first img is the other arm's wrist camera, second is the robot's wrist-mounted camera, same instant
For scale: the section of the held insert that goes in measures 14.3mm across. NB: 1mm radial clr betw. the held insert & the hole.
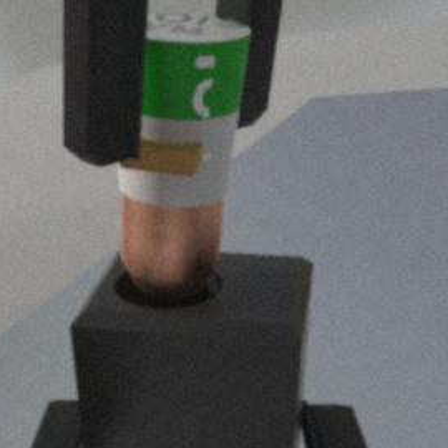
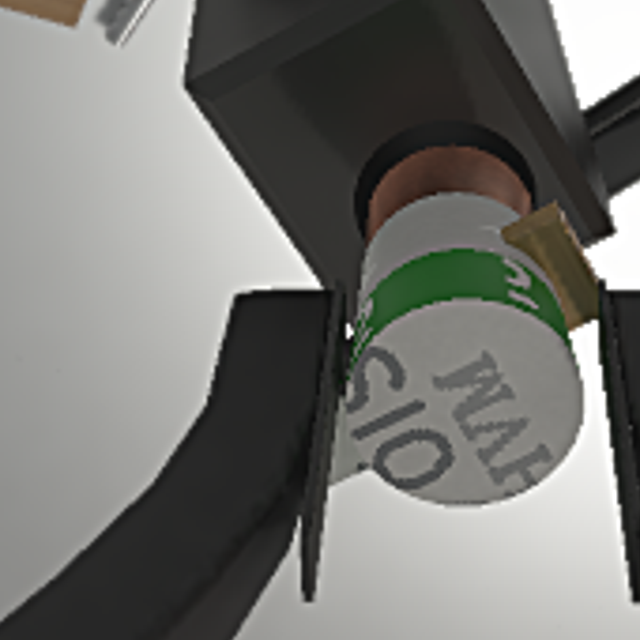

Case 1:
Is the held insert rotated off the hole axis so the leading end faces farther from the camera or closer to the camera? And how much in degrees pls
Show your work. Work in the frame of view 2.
Leading end at [448, 202]
30 mm back along its center line: [462, 370]
If it were straight, that would be at [474, 396]
The difference has a component of 26.1 px closer to the camera
At about 11.16 px/mm, that's 26.1 / 11.16 = 2.3 mm
Its back end leans asin(2.3 / 30) = 4° that way, so its leading end points farther from the camera
=> 4° farther

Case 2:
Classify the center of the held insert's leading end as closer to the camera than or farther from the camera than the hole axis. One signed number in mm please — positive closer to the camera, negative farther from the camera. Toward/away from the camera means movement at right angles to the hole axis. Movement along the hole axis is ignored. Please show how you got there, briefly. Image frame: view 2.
View 2: leading end at [448, 202], hole at [445, 203]
View 1: leading end at [168, 281], hole at [168, 283]
Let g be the gap along the axis, d the offset away from view 2's camera, and s the offset to the right in view 2
s ≈ 0.3 mm
In view 2 it looks 0.0 mm out along the axis: 0.48 g + 0.88 d = 0.0
In view 1 it looks 0.3 mm out along the axis: 0.9 g + 0.25 d - 0.36 s = 0.3
Solving: g = 0.5 mm, d = -0.3 mm
=> +0.3

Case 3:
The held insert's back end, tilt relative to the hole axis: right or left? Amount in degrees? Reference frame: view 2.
1° left

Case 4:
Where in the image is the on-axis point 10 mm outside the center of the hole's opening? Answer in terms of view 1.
[166, 220]

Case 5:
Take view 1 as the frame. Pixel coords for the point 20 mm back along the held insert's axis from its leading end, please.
[175, 148]

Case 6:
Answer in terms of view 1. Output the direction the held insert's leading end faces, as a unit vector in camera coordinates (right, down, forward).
[-0.04, 0.81, 0.58]

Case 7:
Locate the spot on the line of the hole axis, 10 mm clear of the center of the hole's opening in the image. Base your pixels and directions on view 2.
[452, 259]

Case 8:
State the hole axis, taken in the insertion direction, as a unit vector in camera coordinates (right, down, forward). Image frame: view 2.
[-0.03, -0.51, 0.86]

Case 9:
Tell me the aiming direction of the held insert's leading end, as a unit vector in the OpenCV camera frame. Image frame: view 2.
[-0.01, -0.44, 0.90]

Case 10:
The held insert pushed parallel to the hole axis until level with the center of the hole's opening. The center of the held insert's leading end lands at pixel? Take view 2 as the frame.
[448, 199]

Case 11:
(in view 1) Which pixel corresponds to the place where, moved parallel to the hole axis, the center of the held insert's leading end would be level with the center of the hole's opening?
[168, 285]

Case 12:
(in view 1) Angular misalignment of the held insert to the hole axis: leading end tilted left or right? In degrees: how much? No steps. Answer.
4° left
